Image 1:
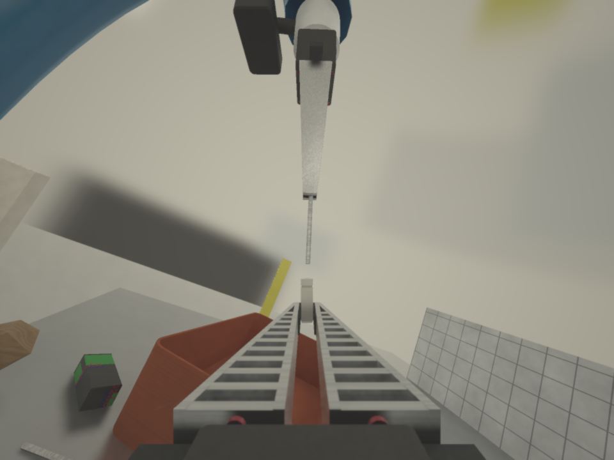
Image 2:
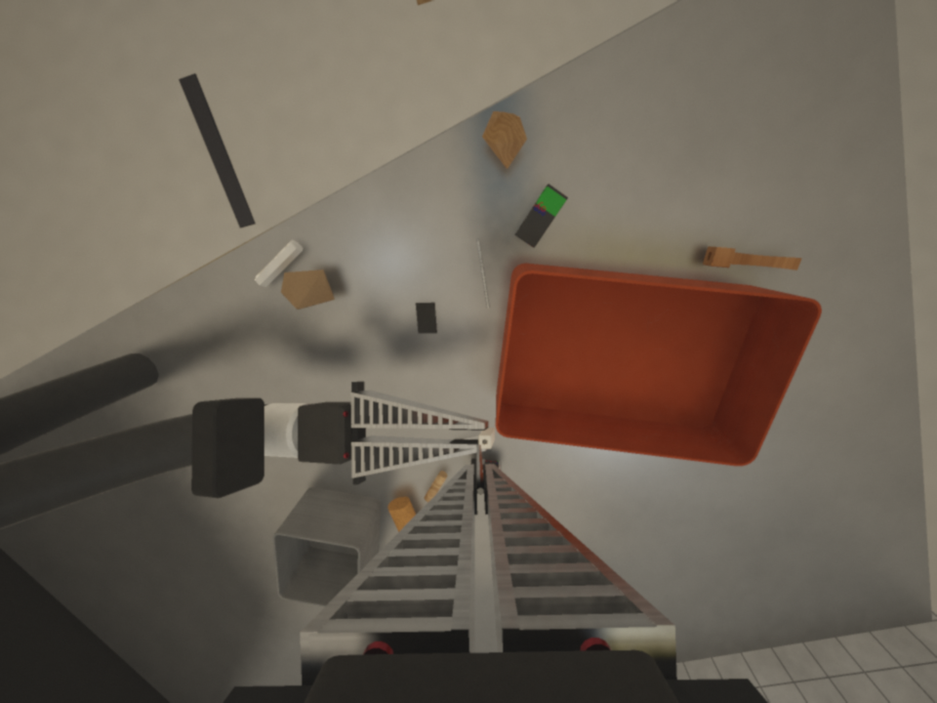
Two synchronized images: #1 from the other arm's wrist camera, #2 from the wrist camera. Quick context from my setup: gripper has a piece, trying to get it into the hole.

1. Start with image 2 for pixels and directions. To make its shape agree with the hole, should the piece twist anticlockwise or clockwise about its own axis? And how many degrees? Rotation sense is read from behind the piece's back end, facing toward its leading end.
Can't tell exactly from this view: somewhere between 20° clockwise and 25° anticlockwise. I'd look again from closer, or from another side.
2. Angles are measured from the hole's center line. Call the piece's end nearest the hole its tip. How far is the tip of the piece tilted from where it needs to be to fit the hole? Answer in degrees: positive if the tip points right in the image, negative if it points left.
-8°
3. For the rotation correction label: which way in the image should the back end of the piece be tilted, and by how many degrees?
Left, 8°
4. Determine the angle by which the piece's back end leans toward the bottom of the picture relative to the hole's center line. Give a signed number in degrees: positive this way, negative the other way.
+2
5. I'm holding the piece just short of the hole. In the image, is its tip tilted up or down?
Up
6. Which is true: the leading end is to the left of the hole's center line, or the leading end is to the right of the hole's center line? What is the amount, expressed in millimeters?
Left, 3 mm
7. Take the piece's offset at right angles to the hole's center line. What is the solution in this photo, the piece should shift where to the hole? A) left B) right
B
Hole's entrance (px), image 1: [306, 278]
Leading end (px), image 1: [307, 264]
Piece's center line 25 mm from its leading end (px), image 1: [309, 233]
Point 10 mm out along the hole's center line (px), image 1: [306, 265]
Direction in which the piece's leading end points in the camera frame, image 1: [-0.05, 0.96, -0.28]
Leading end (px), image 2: [478, 446]
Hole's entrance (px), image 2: [484, 442]
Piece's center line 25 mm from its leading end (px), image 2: [479, 458]
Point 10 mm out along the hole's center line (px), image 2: [483, 445]
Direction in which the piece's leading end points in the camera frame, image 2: [0.02, 0.01, 1.00]
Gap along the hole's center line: 11 mm
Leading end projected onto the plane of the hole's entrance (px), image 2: [481, 443]
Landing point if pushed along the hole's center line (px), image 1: [307, 278]
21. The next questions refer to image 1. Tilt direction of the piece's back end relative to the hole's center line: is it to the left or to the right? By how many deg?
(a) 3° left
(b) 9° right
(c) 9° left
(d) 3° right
d
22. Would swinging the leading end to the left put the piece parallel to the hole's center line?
No
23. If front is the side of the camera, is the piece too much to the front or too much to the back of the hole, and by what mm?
Too much to the front, 3 mm.
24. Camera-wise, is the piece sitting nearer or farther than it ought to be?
nearer
